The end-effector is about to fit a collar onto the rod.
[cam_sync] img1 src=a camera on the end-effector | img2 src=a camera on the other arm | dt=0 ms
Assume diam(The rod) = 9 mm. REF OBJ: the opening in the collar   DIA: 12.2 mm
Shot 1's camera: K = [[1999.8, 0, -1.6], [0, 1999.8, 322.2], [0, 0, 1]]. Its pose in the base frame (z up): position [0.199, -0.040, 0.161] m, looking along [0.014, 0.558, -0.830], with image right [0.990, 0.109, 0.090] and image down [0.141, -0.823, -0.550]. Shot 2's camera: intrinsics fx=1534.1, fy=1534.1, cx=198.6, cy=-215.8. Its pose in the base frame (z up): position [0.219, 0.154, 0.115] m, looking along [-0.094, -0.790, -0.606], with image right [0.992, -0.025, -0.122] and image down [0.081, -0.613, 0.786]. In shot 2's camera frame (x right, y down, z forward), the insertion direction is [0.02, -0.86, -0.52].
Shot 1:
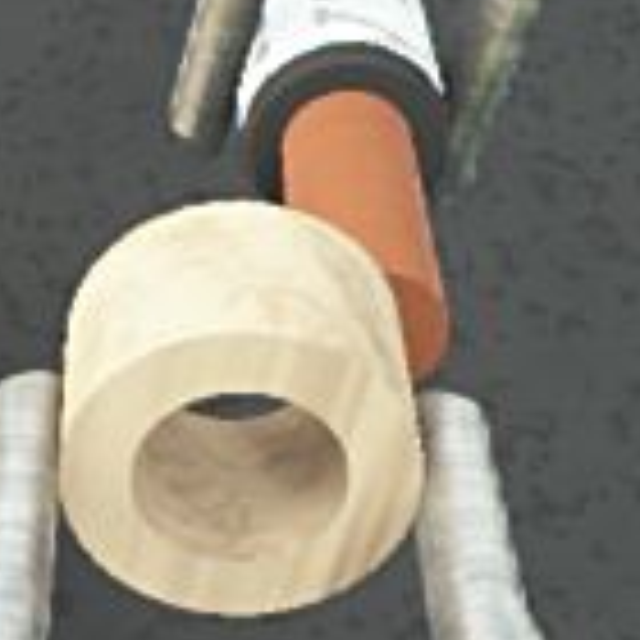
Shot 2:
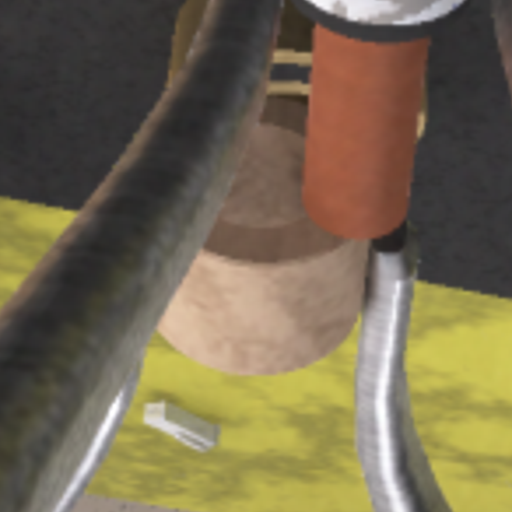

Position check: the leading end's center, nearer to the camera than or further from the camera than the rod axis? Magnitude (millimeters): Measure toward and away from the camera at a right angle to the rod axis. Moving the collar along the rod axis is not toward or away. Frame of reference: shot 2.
further, 1.9 mm
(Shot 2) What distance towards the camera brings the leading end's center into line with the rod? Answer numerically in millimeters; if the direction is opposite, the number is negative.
1.9
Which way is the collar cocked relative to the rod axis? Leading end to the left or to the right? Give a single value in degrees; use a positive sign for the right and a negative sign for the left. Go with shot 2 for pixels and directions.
0.0
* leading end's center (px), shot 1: (232, 340)
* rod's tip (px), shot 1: (374, 333)
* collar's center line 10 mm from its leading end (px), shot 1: (237, 441)
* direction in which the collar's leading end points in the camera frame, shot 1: [0.07, -0.57, 0.82]
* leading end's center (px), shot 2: (258, 173)
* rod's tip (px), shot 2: (354, 198)
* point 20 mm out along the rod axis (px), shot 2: (338, 355)
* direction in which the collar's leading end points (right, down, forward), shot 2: [0.02, -0.86, -0.52]
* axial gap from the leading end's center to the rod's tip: 0.2 mm
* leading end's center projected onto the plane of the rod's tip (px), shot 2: (258, 172)
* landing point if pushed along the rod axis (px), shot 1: (232, 339)
